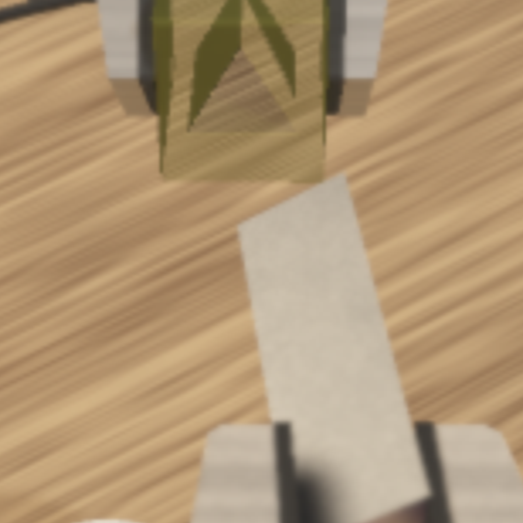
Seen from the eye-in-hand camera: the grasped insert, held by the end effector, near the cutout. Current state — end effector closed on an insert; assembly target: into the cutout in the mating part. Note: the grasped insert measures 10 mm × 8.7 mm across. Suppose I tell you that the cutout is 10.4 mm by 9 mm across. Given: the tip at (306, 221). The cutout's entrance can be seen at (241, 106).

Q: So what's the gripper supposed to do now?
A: Swing the insert's tail end 7.9 degrees to the left and 3.7 degrees nearer to the camera, pivoting on its tip. Turn it 31.6 degrees anticlockwise, as seen from its tail end. Move the insert 0.60 cm to the left and 0.08 cm further from the camera. Then push it straight in.
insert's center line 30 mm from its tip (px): (367, 492)
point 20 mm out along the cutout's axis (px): (234, 230)
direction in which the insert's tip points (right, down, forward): [-0.09, -0.70, 0.71]
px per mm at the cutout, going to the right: 10.6
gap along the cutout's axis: 1.97 cm
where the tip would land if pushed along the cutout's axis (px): (304, 99)
